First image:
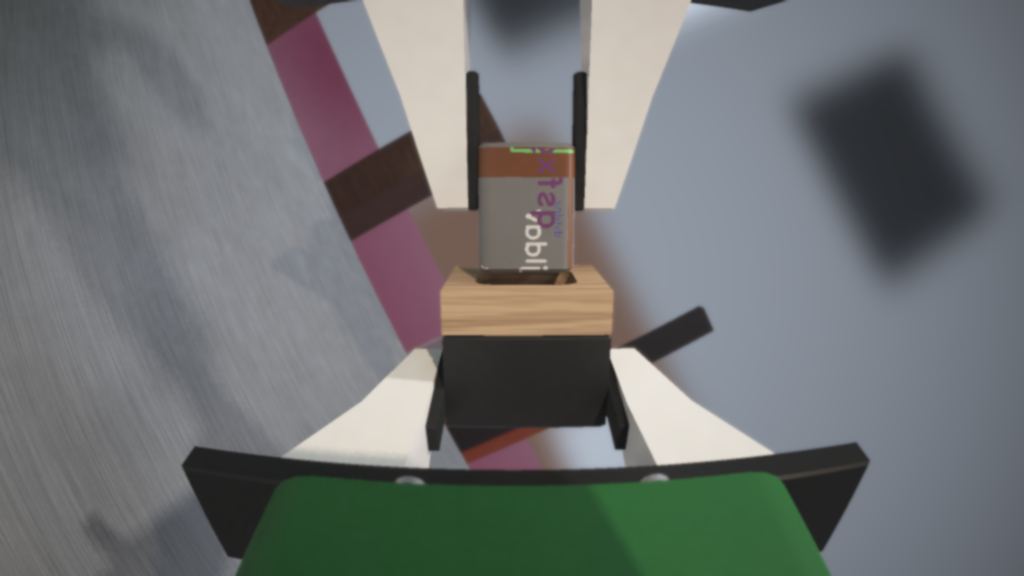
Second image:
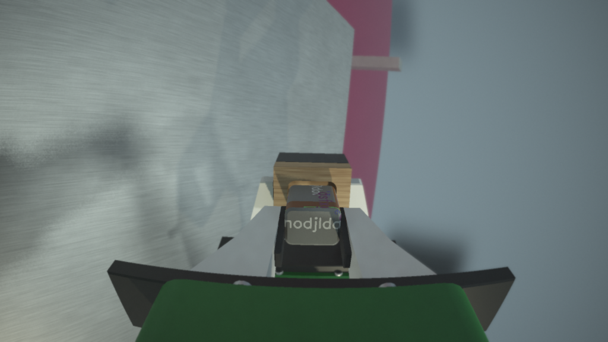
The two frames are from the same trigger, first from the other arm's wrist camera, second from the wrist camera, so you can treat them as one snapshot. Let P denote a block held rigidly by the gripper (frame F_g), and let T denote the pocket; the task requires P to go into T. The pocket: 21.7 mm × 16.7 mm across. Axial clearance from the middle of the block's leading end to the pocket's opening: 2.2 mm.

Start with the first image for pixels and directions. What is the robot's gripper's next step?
It's lined up and straight, so guide it straight in.
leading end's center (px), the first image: (525, 266)
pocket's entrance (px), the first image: (525, 276)
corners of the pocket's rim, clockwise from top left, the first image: (479, 269), (570, 269), (579, 284), (473, 284)
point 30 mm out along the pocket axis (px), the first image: (526, 139)
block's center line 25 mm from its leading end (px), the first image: (526, 152)
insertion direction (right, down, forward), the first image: [0.00, 0.98, 0.21]
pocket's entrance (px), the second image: (311, 199)
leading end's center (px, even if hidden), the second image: (311, 200)
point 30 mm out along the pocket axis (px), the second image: (312, 229)
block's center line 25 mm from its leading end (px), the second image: (312, 226)
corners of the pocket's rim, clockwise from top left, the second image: (287, 180), (337, 181), (335, 216), (287, 215)
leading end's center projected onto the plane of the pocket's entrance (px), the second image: (311, 199)
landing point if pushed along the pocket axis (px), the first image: (525, 276)
